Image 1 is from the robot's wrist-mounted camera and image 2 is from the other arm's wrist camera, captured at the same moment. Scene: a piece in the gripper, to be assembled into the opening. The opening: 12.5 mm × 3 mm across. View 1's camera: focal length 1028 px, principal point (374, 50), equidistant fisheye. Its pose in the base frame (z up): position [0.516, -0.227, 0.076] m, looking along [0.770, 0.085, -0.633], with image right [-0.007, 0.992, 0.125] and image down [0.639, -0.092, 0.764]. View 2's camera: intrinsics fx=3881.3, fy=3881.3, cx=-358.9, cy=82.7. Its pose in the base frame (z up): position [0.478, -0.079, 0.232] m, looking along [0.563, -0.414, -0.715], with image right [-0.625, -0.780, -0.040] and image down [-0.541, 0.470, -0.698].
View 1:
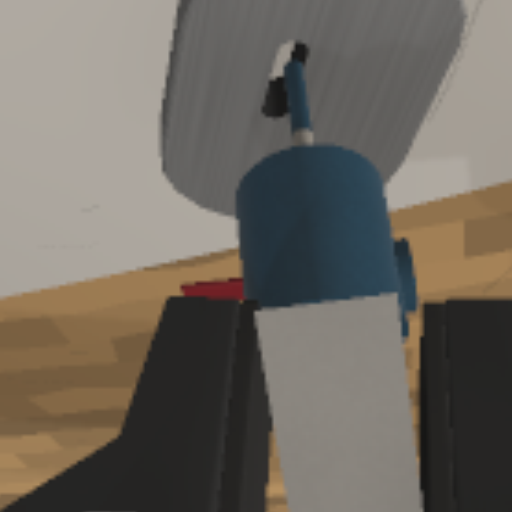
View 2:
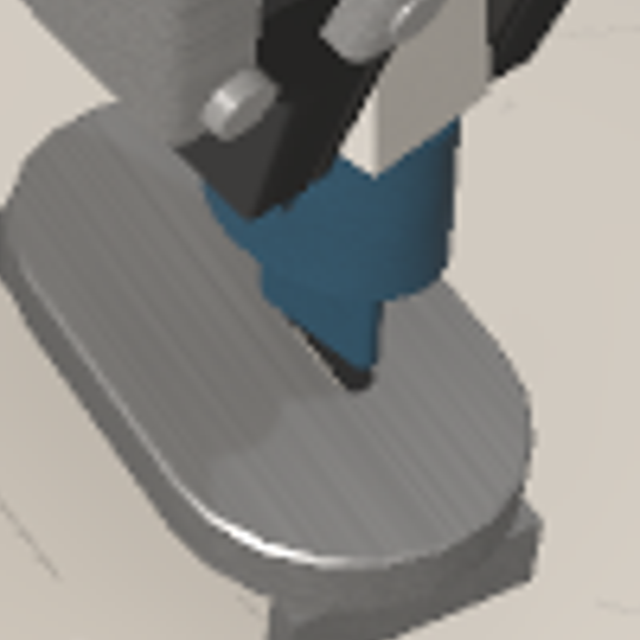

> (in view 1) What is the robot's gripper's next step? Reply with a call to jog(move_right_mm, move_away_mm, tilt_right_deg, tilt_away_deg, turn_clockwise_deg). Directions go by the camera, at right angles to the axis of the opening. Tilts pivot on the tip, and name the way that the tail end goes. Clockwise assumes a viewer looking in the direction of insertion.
jog(-1.0, 0.7, -1, -3, 15)
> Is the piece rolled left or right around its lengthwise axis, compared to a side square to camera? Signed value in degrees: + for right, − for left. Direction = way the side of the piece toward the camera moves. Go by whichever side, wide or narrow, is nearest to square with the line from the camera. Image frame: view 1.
+1
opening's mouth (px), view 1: (284, 81)
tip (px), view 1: (295, 92)
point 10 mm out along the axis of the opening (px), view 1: (292, 163)
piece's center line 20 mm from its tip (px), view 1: (320, 274)
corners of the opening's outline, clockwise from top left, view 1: (280, 41), (311, 43), (287, 118), (259, 116)
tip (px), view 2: (319, 327)
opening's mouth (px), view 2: (320, 332)
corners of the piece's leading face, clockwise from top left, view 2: (258, 295), (275, 283), (380, 359), (363, 372)
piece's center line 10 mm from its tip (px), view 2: (323, 233)
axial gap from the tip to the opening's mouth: 2.0 mm
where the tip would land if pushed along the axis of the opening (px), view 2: (316, 344)
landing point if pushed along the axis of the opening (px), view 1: (294, 76)
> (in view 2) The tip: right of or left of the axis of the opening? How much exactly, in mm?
0.1 mm left
